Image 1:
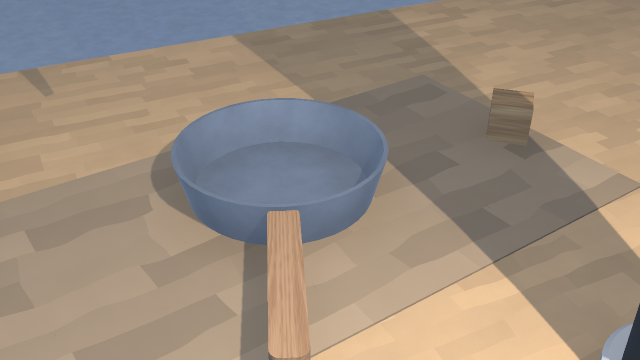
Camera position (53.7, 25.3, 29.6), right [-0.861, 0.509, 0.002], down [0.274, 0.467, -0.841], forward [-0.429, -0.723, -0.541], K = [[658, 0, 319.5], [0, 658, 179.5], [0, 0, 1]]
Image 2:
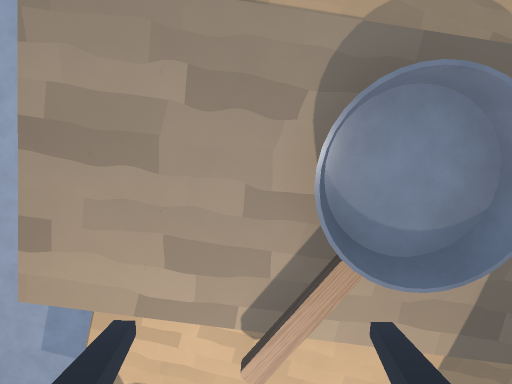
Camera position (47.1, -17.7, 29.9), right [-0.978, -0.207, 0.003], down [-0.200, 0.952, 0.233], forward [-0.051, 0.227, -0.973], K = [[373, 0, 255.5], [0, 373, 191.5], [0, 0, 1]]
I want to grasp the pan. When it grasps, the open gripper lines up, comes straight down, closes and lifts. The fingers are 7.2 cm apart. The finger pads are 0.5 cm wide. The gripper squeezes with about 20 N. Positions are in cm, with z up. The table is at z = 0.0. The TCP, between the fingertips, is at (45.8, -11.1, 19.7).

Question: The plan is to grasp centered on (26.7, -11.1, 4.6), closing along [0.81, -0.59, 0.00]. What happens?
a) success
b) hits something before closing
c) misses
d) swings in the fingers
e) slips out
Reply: c
